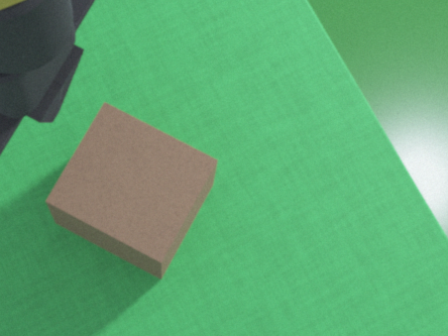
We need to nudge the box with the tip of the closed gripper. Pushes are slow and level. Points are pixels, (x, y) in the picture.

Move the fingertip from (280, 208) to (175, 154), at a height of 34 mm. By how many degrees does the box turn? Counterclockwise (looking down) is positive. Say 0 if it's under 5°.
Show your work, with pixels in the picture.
In the picture, it goes mostly left.
The center of mass is at (133, 192).
The push's line passes above the center of mass.
Pushing left, above the center of mass, turns it counterclockwise.
Answer: 26
